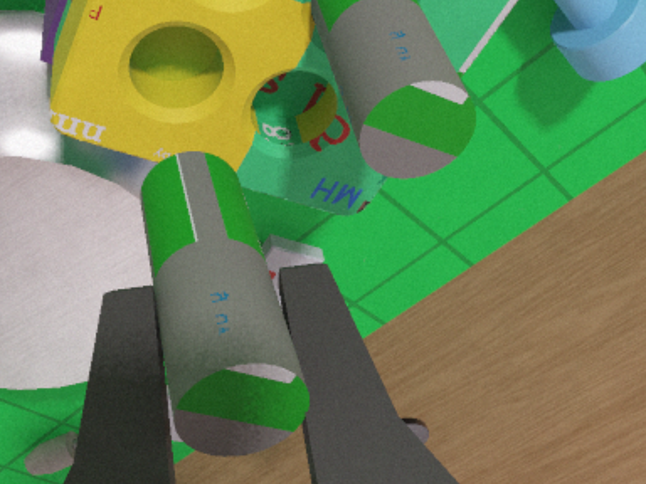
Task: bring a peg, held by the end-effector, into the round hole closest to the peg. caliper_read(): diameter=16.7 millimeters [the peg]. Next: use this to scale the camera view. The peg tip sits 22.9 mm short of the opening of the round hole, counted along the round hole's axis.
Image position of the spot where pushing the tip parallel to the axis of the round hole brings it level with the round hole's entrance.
(181, 114)

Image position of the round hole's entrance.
(177, 74)

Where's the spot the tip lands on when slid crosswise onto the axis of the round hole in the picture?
(186, 155)

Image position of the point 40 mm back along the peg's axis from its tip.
(232, 368)

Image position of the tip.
(190, 195)

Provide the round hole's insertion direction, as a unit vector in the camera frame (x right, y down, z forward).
[-0.14, -0.72, 0.68]

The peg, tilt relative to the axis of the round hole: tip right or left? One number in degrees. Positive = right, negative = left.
-4

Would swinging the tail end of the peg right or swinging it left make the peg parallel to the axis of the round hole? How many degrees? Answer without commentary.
left, 4°

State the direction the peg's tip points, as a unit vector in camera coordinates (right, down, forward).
[-0.20, -0.63, 0.75]

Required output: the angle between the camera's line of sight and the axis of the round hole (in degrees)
32°

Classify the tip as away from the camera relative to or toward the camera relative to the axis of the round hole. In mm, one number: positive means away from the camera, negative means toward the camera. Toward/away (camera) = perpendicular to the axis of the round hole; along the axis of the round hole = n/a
8.3

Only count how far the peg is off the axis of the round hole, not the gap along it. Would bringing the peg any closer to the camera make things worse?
No

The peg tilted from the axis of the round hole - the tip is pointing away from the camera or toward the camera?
away
